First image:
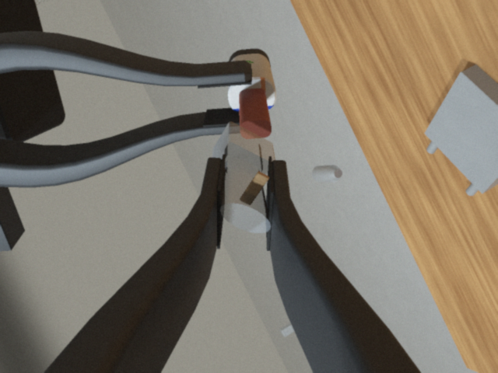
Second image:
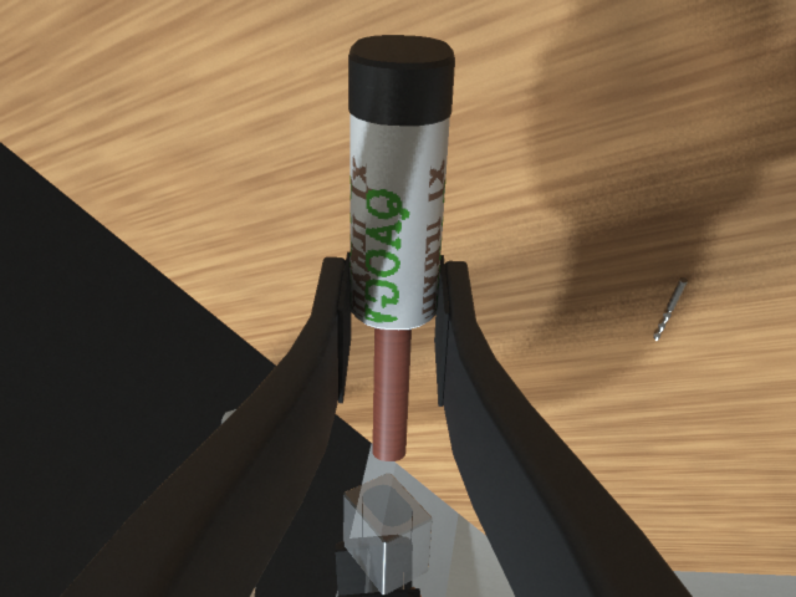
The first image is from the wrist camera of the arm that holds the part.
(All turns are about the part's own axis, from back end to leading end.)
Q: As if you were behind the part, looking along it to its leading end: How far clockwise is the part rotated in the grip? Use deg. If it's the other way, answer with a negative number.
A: 28
